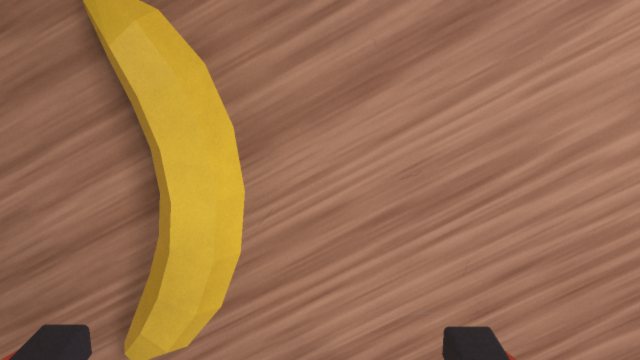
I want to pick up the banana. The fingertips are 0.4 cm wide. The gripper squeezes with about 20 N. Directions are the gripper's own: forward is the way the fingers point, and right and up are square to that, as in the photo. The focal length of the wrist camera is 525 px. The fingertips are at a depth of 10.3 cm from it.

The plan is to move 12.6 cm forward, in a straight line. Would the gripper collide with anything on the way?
Yes

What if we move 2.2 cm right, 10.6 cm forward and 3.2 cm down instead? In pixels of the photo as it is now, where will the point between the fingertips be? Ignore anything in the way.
(347, 272)

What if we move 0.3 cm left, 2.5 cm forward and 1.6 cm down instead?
(266, 346)

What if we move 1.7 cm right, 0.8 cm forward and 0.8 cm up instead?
(353, 286)

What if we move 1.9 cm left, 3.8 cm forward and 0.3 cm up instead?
(209, 256)
